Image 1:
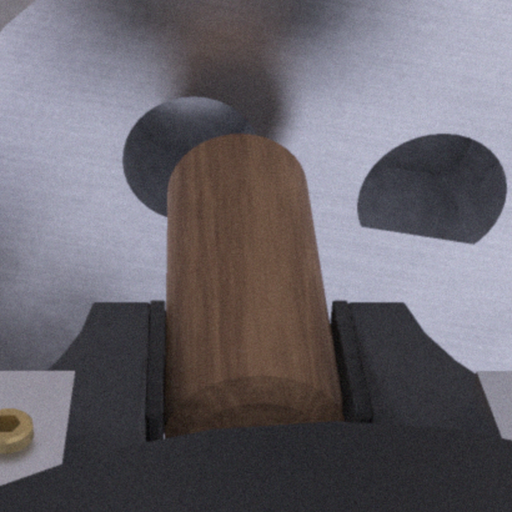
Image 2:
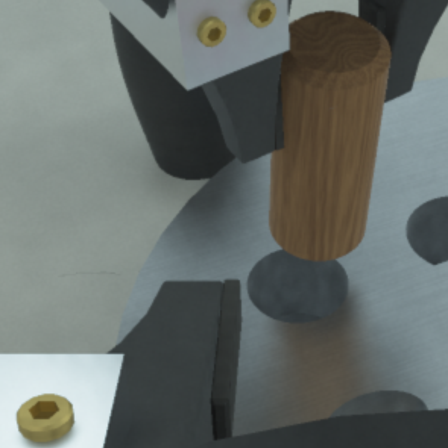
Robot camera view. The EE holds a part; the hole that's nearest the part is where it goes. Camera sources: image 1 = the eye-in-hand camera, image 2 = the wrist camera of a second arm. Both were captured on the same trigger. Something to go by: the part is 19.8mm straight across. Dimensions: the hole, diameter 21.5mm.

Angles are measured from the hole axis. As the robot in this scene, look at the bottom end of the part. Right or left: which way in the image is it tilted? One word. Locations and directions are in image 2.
left

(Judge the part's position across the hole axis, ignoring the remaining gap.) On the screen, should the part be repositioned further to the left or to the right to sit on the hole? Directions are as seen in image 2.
It should be repositioned further to the left.

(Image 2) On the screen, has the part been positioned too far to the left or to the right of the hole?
It has been positioned too far to the right.

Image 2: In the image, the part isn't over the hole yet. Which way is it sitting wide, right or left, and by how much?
Right, 4.0 mm

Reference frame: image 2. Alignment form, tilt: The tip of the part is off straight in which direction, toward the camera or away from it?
The tip is off straight by 4° away from the camera.

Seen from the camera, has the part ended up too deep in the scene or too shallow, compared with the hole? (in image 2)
Too deep

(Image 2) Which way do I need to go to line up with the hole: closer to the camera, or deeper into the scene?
Closer to the camera.

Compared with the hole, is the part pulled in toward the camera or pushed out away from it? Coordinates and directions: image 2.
Pushed out
